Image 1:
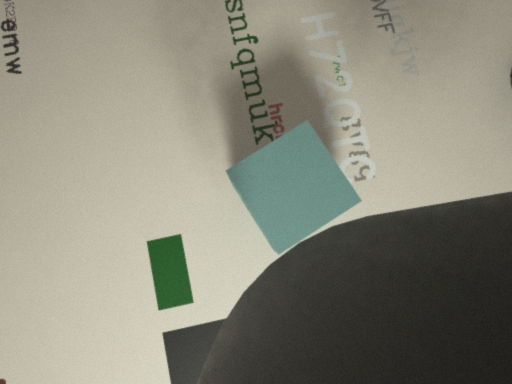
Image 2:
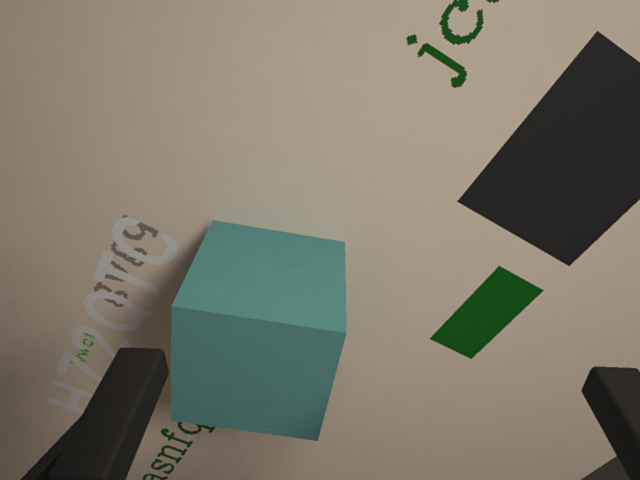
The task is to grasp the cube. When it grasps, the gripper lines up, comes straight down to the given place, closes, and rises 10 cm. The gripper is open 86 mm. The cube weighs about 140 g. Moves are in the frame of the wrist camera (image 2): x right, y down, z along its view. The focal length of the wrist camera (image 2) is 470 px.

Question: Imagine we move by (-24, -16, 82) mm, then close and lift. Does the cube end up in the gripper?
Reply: Yes.

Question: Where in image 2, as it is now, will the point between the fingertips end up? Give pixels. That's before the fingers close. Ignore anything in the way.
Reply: (287, 268)

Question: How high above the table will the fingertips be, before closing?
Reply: 16 mm
